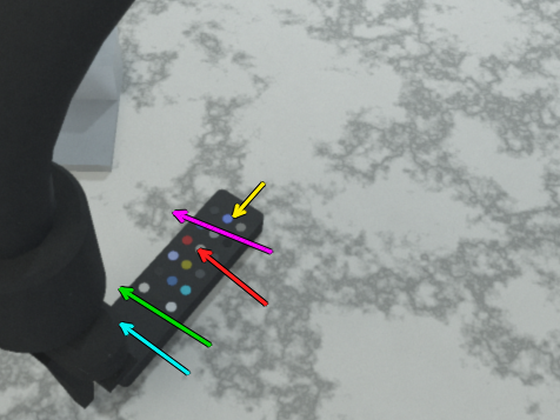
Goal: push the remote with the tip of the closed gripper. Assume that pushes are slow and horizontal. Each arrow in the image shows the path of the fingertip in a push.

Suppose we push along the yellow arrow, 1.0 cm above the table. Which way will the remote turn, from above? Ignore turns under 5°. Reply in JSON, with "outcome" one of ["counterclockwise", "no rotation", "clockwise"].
{"outcome": "no rotation"}
